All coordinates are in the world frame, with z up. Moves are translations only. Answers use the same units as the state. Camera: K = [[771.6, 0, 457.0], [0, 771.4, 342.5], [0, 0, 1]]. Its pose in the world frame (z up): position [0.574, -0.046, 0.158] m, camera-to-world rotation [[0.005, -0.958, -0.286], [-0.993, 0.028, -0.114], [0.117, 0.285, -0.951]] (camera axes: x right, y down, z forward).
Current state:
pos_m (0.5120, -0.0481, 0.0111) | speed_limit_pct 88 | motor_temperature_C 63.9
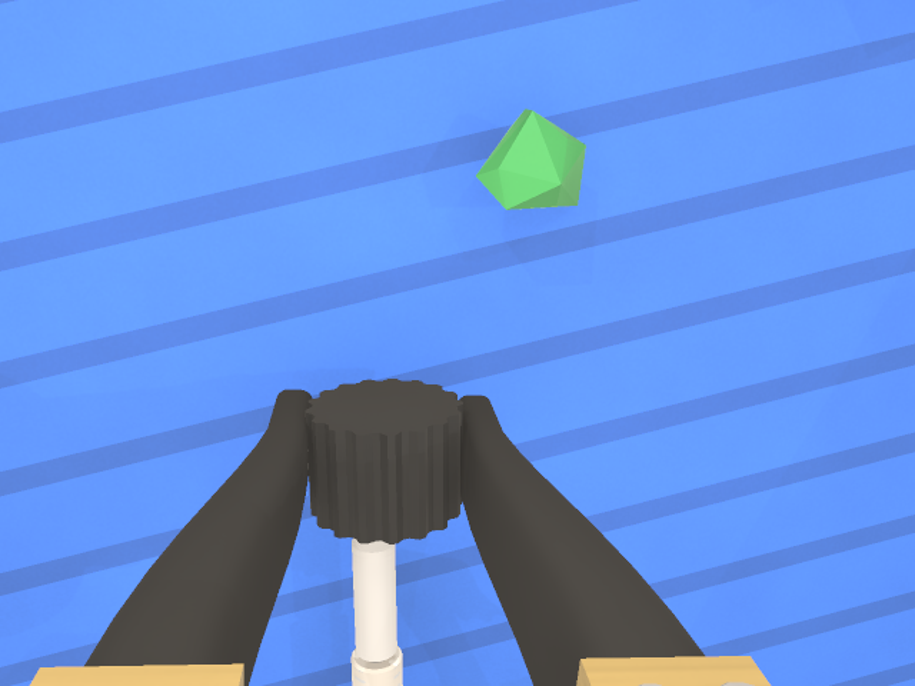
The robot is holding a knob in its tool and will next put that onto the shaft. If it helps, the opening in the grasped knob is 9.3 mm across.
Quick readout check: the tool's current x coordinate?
0.5120 m
